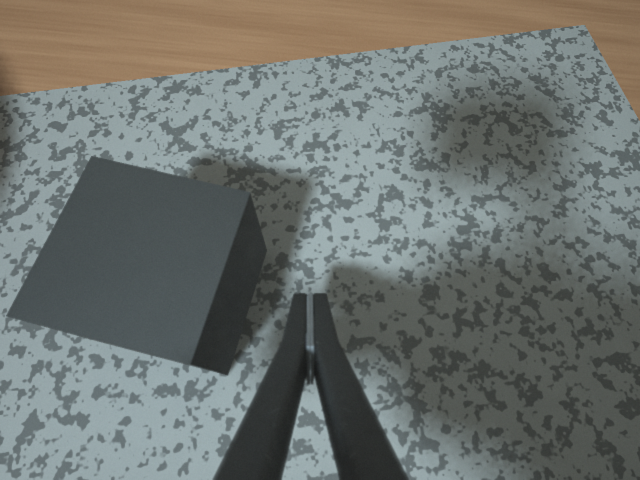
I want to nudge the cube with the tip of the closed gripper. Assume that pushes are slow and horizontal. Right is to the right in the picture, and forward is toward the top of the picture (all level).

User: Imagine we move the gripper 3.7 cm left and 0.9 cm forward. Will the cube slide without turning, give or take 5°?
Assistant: Yes
